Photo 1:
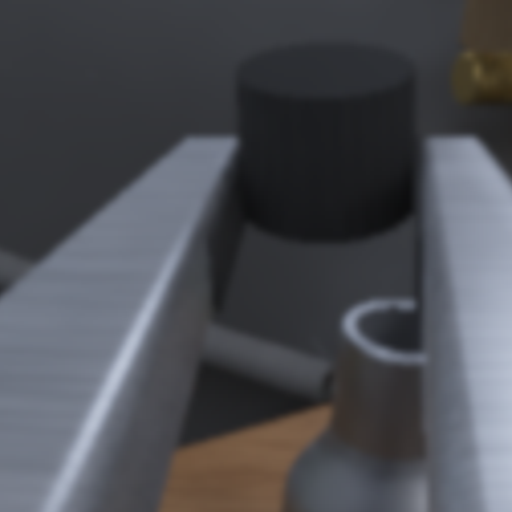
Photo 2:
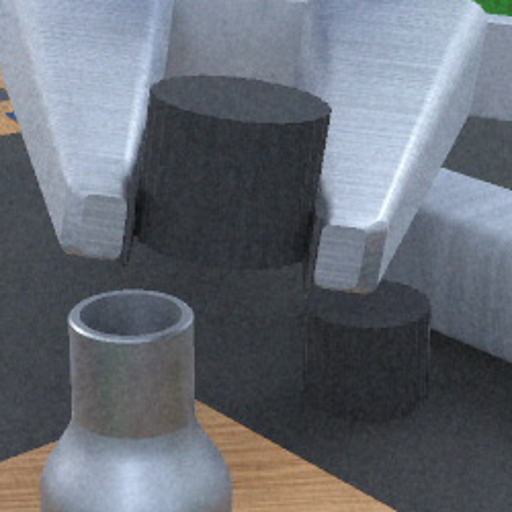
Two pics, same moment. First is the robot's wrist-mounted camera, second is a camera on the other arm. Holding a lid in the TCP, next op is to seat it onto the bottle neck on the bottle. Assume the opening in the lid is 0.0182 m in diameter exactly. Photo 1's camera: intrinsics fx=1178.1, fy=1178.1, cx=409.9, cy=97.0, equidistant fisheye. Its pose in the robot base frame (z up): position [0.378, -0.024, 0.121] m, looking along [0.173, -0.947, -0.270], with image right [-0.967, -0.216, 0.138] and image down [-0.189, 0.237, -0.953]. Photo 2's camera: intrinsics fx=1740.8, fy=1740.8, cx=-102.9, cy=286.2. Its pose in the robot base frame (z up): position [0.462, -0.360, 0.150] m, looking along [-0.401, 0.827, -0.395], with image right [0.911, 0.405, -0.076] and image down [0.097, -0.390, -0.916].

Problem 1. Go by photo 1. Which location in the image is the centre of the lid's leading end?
[328, 205]
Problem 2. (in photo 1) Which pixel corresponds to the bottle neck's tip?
[407, 329]
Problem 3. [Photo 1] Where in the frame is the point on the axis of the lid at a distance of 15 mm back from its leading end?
[325, 94]
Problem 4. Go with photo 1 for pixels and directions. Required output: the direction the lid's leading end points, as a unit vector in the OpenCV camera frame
[0.00, 0.94, 0.33]
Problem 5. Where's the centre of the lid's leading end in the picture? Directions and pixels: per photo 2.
[219, 239]
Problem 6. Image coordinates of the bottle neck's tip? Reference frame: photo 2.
[130, 314]
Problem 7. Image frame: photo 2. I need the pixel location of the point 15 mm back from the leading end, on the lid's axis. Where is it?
[236, 124]
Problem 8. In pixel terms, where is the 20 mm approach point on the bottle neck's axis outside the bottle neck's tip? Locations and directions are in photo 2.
[126, 172]
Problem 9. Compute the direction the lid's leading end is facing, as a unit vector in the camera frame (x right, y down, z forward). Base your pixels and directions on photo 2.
[-0.07, 0.93, 0.36]
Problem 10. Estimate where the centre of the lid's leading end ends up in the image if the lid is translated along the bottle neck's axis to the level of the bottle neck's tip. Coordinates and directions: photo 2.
[219, 333]
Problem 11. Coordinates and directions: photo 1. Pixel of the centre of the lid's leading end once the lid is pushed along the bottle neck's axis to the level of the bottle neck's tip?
[317, 298]
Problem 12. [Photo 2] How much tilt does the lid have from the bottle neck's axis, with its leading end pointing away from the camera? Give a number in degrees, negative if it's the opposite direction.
-3
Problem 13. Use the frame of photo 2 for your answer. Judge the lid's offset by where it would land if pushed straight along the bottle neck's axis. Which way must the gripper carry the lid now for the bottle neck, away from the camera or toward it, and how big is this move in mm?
Away from the camera, 6 mm.
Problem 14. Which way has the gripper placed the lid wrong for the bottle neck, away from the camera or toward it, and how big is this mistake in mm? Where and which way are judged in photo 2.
Toward the camera, 6 mm.
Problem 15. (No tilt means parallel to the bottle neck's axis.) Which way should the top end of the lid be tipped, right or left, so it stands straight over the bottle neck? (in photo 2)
It should be tipped left.
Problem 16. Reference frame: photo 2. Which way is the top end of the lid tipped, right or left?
It's tipped right.
